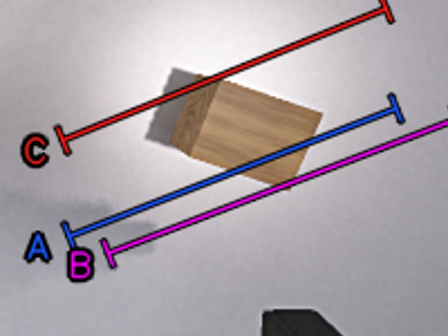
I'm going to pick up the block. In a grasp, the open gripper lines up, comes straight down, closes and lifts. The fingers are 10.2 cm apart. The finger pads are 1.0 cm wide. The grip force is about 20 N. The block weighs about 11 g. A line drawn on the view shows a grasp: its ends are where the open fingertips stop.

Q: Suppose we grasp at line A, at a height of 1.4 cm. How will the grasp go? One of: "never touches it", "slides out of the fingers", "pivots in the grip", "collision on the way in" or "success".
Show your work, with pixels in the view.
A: Open fingertips: (69, 236) and (396, 108)
Way in: clear.
The fingers overlap it by 1.2 cm from their tips.
They meet a corner or a slope.
That's too steep for friction to hold.
Answer: slides out of the fingers
